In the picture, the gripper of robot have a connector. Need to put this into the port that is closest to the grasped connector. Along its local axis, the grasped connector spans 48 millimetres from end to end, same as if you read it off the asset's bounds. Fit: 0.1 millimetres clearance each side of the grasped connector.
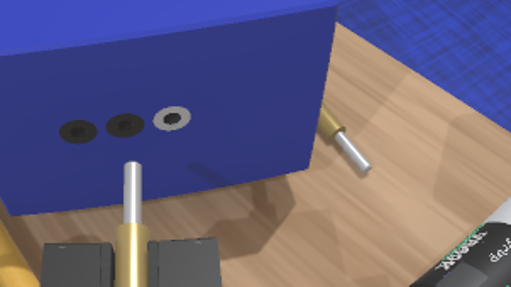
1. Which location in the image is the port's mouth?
(125, 125)
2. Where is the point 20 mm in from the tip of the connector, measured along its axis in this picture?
(132, 238)
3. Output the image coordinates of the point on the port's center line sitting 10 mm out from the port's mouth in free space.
(129, 157)
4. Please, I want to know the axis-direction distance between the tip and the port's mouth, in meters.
0.011
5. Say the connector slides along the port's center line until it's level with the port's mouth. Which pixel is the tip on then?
(127, 127)
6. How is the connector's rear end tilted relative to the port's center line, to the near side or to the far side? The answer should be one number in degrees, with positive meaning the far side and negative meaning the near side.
0
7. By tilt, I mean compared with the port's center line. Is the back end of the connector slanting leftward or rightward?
It slants leftward.
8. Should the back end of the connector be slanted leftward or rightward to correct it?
It should be slanted rightward.
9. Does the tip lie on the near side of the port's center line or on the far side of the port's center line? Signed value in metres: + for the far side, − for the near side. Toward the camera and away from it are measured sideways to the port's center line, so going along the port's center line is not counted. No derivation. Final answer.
0.001
